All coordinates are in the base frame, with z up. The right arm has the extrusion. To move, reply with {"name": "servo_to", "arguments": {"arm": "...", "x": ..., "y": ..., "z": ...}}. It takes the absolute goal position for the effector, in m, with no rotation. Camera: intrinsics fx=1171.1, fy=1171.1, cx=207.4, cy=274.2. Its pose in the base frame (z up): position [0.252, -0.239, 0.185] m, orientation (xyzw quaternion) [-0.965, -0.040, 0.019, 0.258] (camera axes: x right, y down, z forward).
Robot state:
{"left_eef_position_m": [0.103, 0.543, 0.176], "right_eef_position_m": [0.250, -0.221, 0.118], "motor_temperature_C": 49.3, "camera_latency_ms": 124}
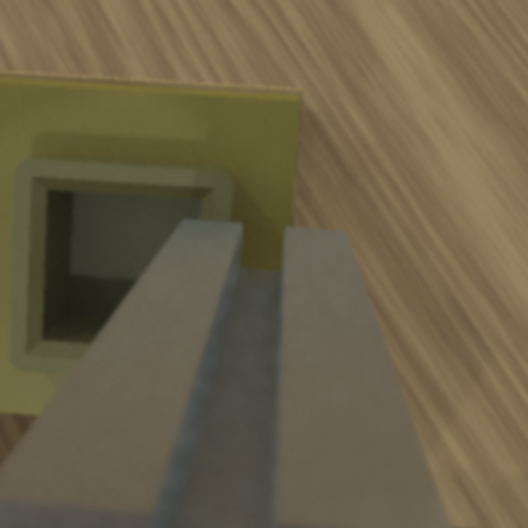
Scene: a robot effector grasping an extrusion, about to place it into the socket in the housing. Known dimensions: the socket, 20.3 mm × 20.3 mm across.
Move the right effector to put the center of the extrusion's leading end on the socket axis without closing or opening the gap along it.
{"name": "servo_to", "arguments": {"arm": "right", "x": 0.231, "y": -0.220, "z": 0.119}}
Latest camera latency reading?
124 ms
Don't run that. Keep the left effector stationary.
{"name": "servo_to", "arguments": {"arm": "left", "x": 0.103, "y": 0.543, "z": 0.176}}
